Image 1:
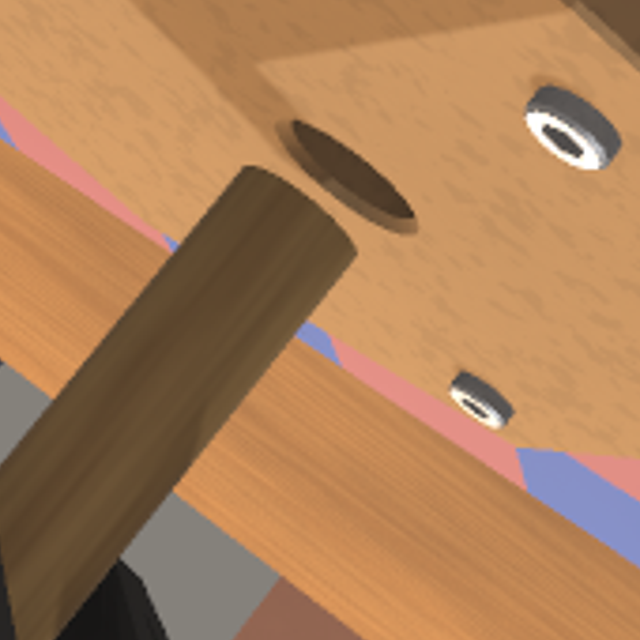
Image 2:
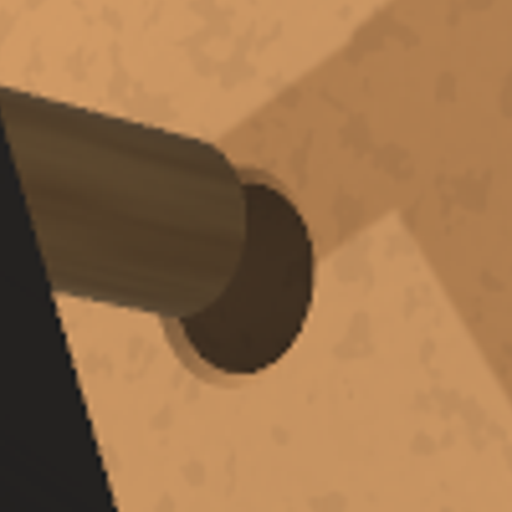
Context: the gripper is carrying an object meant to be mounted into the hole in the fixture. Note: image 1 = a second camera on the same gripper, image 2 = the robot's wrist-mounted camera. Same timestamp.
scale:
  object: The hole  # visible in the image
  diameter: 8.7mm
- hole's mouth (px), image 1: (346, 177)
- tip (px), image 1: (299, 212)
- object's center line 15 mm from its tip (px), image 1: (134, 418)
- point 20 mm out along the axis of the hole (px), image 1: (123, 456)
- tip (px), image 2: (180, 226)
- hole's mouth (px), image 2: (234, 275)
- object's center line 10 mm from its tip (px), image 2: (40, 192)
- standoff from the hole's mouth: 2.8 mm
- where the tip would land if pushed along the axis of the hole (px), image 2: (217, 235)
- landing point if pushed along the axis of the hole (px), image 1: (328, 175)
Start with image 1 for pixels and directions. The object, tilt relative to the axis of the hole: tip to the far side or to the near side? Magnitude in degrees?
0 deg
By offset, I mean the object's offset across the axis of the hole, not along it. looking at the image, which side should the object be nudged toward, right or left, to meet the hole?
right
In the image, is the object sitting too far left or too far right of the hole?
Left
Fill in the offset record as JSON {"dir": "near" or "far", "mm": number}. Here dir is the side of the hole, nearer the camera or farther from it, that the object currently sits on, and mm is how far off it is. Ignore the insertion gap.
{"dir": "far", "mm": 2.1}
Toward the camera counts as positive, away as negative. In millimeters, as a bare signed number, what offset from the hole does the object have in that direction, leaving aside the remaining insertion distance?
-2.1
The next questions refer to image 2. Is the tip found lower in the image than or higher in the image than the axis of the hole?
higher
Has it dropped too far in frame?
No
